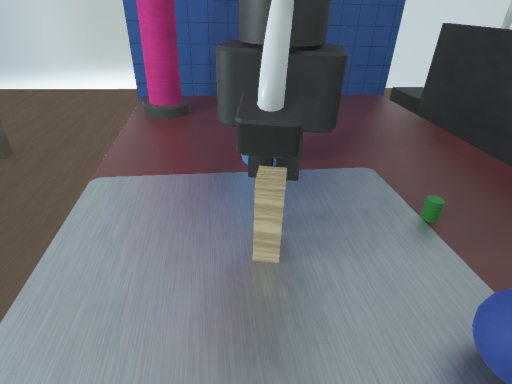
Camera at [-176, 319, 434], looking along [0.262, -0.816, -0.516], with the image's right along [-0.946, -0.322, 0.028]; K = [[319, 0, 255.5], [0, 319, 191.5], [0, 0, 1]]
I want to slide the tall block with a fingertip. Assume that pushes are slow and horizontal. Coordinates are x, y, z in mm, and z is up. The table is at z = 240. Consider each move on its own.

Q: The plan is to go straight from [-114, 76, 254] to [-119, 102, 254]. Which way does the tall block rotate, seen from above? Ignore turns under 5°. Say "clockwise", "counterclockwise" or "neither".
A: neither

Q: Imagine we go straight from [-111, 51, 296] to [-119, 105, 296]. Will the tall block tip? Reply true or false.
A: true

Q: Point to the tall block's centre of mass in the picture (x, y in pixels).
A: [269, 215]

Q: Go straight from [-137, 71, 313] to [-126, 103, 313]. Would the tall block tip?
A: Yes

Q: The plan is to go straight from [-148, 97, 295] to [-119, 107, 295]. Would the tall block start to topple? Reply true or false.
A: true
